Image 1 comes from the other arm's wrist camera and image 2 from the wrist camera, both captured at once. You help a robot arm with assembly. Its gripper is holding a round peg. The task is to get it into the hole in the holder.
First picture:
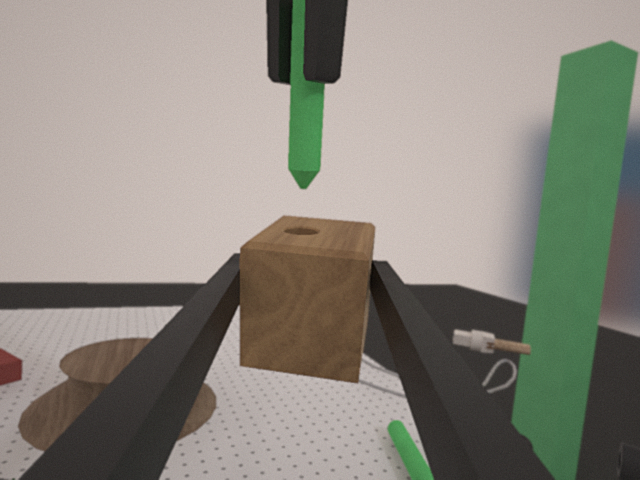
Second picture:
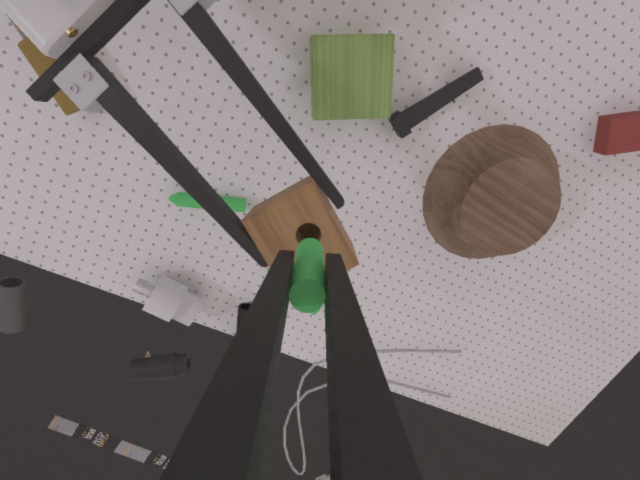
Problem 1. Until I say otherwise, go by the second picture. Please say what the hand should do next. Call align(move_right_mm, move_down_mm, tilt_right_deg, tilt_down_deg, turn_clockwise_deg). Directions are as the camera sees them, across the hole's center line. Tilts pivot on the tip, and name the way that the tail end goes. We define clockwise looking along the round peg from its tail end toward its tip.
align(-1.1, -1.4, 0, 0, 0)
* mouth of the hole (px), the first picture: (301, 230)
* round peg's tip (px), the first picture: (303, 188)
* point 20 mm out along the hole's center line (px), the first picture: (303, 171)
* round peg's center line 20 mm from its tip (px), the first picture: (305, 127)
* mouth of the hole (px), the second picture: (308, 235)
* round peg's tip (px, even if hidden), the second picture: (310, 246)
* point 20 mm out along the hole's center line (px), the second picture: (307, 247)
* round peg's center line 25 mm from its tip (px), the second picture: (309, 264)
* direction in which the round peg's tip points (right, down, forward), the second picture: [-0.01, -0.25, 0.97]
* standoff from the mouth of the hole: 13.9 mm
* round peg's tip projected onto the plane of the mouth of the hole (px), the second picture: (311, 238)
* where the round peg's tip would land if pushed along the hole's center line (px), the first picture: (301, 229)
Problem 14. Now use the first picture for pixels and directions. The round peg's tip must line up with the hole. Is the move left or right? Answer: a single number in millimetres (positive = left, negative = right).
0.0
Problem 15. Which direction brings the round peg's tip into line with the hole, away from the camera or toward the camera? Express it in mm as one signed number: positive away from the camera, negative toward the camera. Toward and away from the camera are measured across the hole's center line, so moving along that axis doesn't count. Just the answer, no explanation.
-1.8
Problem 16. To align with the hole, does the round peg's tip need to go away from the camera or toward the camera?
toward
